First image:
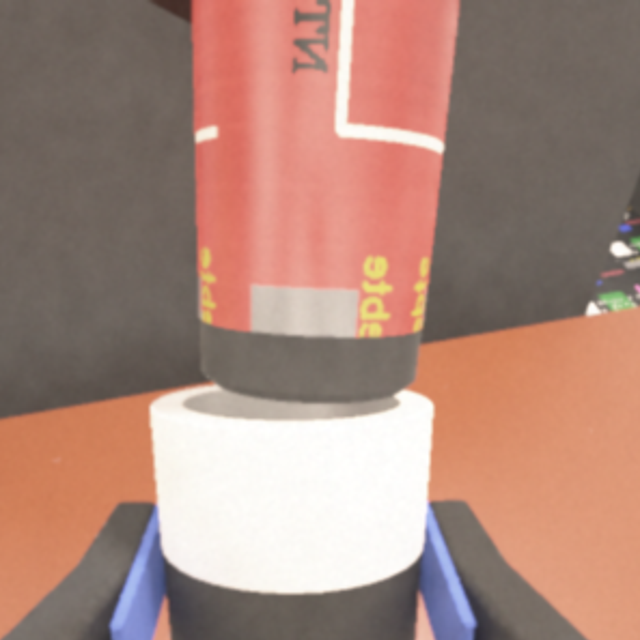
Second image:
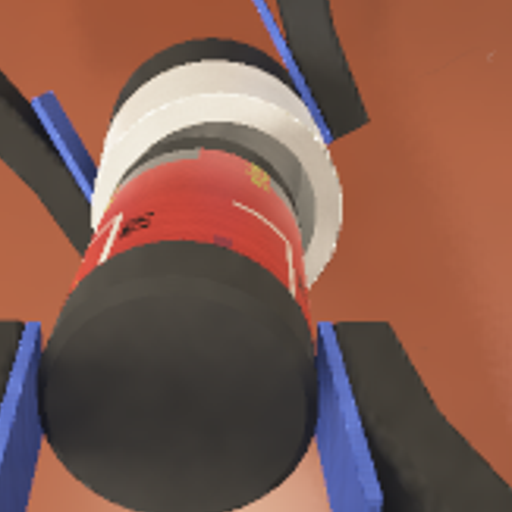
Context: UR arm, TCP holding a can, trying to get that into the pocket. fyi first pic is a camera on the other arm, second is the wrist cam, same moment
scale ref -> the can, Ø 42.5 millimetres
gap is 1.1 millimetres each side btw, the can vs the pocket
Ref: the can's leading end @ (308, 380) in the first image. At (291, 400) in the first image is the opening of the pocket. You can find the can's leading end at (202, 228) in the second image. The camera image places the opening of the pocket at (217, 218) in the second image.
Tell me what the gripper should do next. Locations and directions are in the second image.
Swing the can's tail end 4° to the right and 3° further from the camera, pivoting on its leading end. Shift the can 3.5 mm to the right. Then push it straight in.
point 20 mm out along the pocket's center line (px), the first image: (291, 297)
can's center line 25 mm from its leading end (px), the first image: (314, 246)
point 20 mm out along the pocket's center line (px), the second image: (220, 255)
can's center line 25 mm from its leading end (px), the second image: (196, 272)
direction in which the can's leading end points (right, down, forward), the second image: [0.06, -0.46, 0.88]
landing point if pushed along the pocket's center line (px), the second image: (202, 221)
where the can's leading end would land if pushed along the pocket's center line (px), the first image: (308, 401)

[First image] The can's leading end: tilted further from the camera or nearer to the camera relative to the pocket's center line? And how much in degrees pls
further, 4°

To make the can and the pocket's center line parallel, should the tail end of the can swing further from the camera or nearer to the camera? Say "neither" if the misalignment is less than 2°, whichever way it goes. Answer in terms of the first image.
further
